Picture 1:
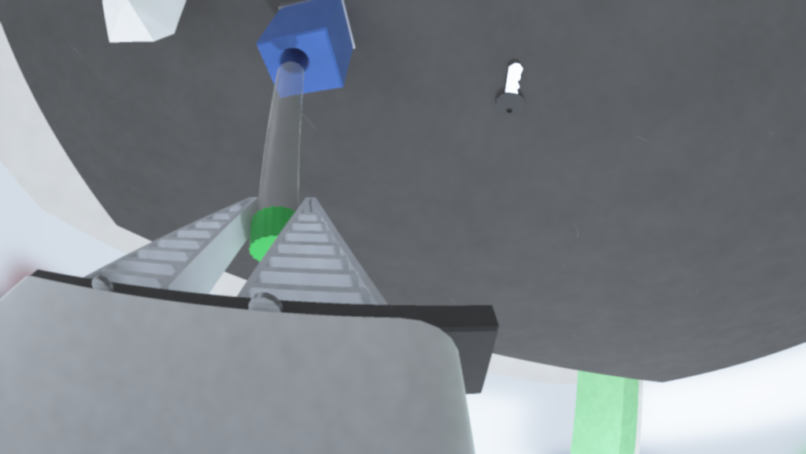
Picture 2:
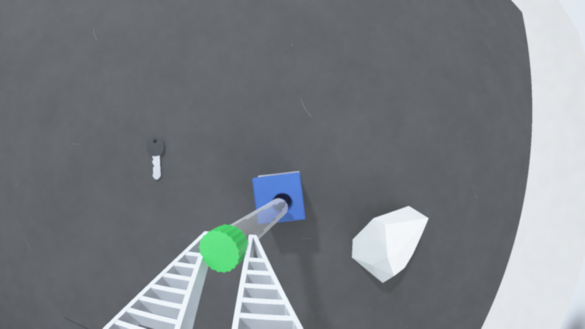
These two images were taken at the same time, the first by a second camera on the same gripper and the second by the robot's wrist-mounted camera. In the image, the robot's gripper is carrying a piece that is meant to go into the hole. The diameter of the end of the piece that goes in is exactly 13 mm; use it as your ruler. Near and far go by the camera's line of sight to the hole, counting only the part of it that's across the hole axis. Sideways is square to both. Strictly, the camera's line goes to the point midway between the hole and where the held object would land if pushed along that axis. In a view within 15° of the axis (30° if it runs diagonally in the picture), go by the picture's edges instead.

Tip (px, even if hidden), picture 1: x=290, y=72
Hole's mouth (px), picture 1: x=293, y=61
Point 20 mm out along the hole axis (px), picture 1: x=283, y=83
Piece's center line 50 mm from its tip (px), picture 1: x=283, y=140
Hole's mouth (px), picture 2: x=282, y=203
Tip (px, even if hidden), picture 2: x=279, y=207
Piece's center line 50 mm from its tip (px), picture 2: x=258, y=222
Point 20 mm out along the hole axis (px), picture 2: x=281, y=207
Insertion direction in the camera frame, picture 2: [-0.01, 0.02, 1.00]
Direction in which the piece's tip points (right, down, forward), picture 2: [0.17, -0.01, 0.98]
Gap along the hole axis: 13 mm
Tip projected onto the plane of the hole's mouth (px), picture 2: x=279, y=204
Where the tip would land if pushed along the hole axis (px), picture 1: x=296, y=59
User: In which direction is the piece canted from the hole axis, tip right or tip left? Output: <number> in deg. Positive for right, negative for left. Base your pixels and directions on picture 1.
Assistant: -8
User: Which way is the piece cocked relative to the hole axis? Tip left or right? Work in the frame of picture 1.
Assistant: Left
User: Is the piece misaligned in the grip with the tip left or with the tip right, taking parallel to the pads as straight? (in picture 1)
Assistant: Left
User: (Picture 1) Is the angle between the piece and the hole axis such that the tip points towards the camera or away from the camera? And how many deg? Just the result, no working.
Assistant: Away, 7°
